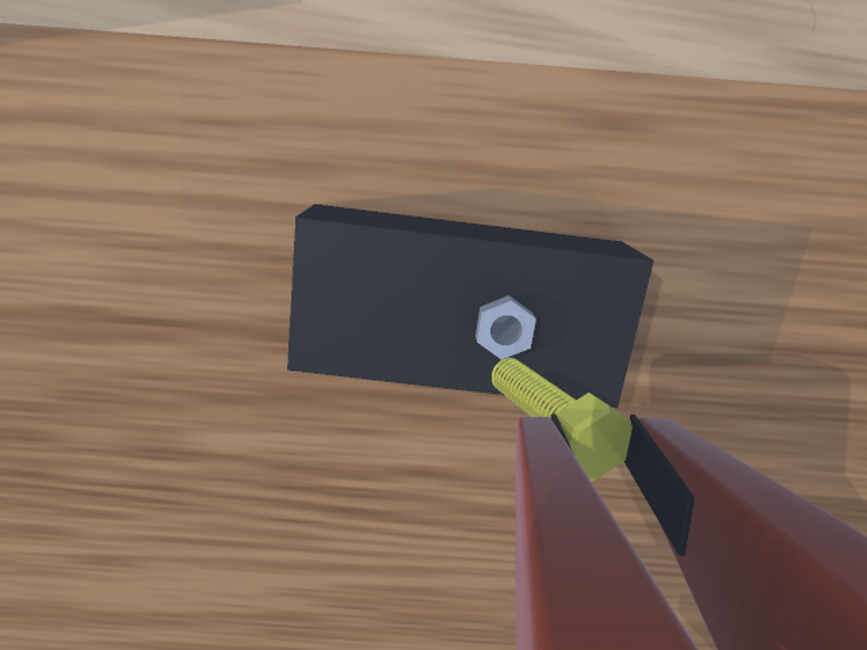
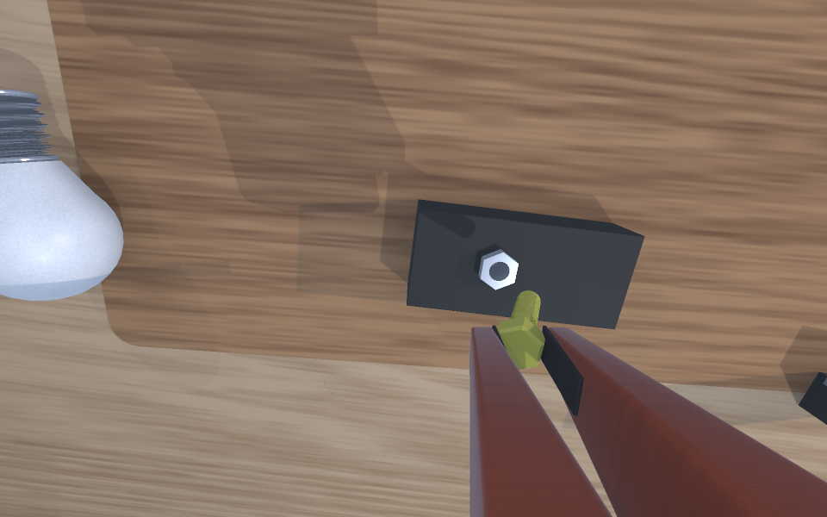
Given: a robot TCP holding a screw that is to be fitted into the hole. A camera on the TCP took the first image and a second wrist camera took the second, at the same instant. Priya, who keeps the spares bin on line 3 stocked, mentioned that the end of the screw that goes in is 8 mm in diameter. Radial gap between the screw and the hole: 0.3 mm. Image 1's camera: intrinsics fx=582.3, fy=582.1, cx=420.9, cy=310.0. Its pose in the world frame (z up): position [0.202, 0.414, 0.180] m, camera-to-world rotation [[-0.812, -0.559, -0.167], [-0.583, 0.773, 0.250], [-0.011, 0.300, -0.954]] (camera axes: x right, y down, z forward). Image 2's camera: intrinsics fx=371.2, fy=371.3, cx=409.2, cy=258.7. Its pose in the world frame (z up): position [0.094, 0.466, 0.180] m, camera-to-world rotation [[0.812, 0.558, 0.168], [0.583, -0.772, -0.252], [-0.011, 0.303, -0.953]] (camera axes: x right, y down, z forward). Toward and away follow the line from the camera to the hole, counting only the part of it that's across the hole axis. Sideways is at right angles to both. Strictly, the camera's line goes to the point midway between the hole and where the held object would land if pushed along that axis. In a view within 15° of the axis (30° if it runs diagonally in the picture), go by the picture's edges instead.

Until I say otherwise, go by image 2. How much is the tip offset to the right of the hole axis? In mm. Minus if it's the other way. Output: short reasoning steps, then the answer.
Tip at [528, 300], hole at [499, 271]
Gap along the axis ≈ 29.4 mm
Pushed straight in, it lands at [508, 272]
Its miss has a component of 8.8 px to the right
Scale that way ≈ 2.38 px/mm
Offset = 8.8 / 2.38 = 3.7 mm
Answer: 3.7

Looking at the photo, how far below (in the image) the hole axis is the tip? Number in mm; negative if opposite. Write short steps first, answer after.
Tip at [528, 300], hole at [499, 271]
Gap along the axis ≈ 29.4 mm
Pushed straight in, it lands at [508, 272]
Its miss has a component of 0.6 px toward the bottom of the picture
Scale that way ≈ 2.25 px/mm
Offset = 0.6 / 2.25 = 0.3 mm
Answer: 0.3

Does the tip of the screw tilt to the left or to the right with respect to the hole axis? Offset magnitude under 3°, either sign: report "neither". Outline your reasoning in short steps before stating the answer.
Tip at [528, 300]
30 mm back along its center line: [518, 343]
If it were straight, that would be at [561, 346]
The difference has a component of 40.6 px to the left
At about 3.7 px/mm, that's 40.6 / 3.7 = 11.0 mm
Its back end leans asin(11.0 / 30) = 22° that way, so its tip points to the right
Answer: Right
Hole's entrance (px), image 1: [506, 330]
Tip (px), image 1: [506, 373]
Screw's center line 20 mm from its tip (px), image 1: [558, 412]
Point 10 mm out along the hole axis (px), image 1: [511, 343]
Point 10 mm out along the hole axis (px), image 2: [504, 279]
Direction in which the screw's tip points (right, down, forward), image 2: [0.38, -0.29, 0.88]
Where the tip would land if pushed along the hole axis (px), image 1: [492, 329]

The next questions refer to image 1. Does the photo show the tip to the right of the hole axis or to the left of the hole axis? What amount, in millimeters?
3.4 mm left

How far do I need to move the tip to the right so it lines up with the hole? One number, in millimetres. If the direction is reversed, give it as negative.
3.4
